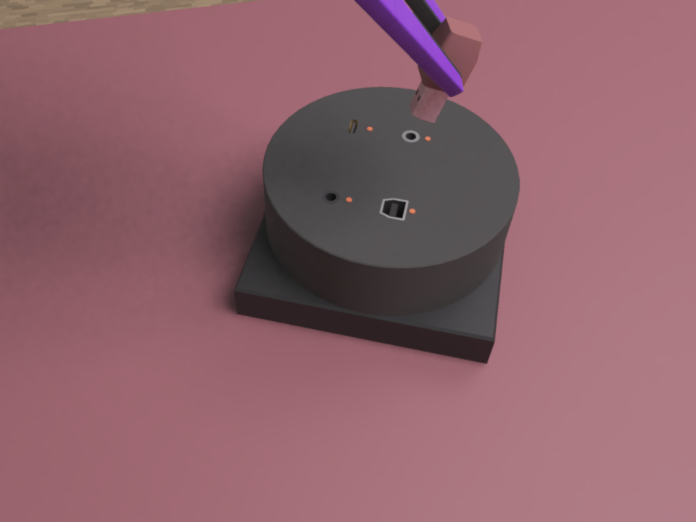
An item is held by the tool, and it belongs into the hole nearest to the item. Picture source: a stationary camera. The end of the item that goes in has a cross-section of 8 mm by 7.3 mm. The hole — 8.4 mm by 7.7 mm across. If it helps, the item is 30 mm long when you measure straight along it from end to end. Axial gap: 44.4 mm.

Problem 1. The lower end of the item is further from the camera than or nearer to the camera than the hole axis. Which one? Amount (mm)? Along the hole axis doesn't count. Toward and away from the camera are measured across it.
0 mm
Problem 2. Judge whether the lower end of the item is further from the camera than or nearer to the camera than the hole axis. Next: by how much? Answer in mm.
0 mm
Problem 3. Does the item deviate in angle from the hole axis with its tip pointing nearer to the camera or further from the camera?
nearer
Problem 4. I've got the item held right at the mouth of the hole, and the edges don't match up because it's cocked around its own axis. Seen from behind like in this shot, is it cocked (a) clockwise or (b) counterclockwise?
b
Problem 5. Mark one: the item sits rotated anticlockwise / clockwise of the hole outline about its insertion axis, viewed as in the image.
anticlockwise
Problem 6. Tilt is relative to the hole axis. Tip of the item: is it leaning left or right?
Left.
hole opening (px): (393, 208)
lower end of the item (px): (421, 113)
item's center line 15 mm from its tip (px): (442, 72)
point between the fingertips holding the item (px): (451, 61)
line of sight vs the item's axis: 63°
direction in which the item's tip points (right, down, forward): [-0.35, 0.68, 0.64]
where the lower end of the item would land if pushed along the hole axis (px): (406, 211)
